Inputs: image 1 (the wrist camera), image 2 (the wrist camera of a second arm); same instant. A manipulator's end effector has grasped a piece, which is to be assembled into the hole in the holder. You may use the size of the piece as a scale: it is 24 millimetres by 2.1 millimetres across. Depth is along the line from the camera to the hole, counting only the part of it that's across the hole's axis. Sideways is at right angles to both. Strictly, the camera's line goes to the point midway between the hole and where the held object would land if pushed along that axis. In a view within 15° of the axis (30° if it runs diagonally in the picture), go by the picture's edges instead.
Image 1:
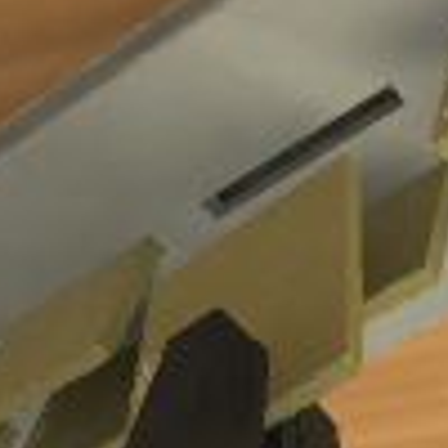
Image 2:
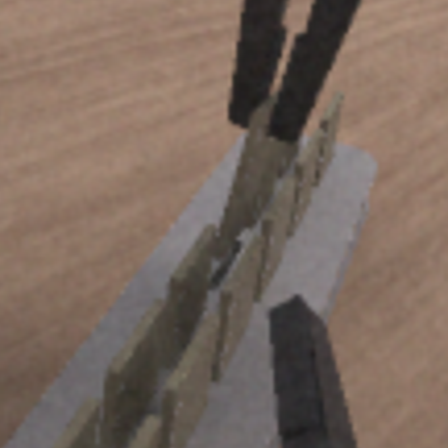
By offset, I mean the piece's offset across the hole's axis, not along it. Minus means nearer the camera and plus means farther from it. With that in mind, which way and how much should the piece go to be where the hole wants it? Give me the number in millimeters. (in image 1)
-4.3 mm
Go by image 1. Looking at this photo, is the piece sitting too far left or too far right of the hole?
It's sitting too far left.
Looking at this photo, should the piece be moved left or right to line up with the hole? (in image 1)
It should be moved right.
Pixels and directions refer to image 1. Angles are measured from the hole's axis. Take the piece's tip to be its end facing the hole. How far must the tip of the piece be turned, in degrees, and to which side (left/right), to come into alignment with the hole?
9 degrees, right
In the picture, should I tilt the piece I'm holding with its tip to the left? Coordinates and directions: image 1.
No
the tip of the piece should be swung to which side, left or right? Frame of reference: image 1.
right
